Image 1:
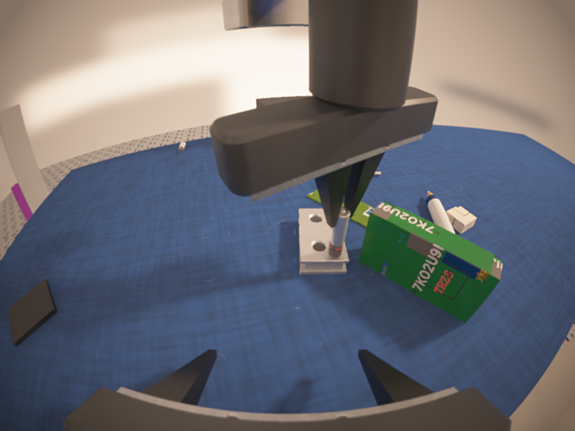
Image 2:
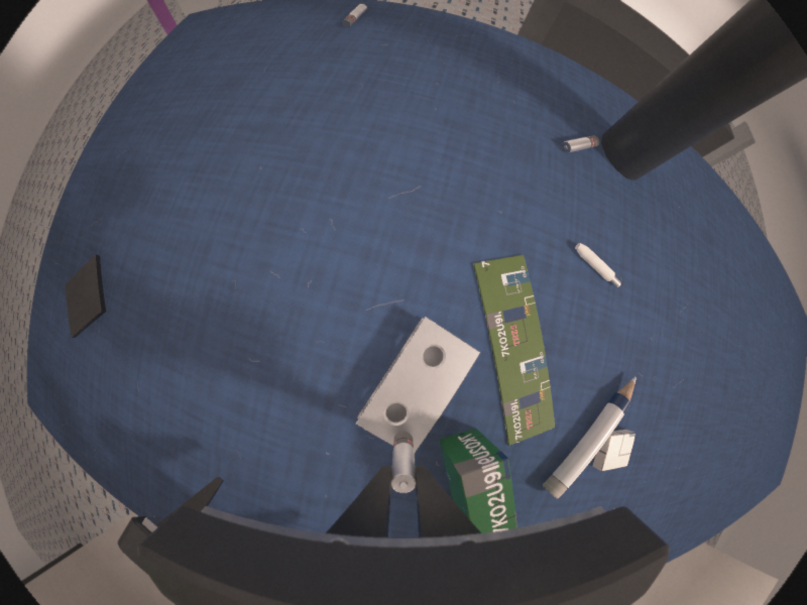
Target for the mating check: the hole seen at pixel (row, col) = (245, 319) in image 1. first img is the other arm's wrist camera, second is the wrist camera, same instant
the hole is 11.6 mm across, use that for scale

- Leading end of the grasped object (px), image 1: [334, 252]
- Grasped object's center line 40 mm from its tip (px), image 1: [341, 215]
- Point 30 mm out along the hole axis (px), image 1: [322, 215]
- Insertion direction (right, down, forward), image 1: [0.01, 0.81, 0.59]
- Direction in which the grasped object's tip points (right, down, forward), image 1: [0.02, 0.73, 0.69]
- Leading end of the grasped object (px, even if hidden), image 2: [403, 439]
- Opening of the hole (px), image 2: [396, 413]
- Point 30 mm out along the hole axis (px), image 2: [400, 430]
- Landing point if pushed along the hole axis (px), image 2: [403, 438]
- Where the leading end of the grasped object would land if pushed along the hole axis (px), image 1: [334, 254]

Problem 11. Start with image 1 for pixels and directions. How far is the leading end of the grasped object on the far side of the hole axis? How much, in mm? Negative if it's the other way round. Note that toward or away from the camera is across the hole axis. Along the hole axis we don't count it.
-8.1

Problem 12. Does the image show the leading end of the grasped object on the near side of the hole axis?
Yes

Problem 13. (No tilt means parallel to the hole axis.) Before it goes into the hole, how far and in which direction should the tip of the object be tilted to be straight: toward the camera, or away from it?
8° toward the camera

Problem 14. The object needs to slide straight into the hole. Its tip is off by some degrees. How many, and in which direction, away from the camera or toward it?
8 degrees, away from the camera.

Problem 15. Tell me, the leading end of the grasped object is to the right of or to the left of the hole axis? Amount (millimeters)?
Right, 12.9 mm

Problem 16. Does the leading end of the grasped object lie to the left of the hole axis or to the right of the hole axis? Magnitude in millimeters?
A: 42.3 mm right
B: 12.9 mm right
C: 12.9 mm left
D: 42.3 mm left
B

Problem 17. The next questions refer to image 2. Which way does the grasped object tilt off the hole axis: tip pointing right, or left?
Right
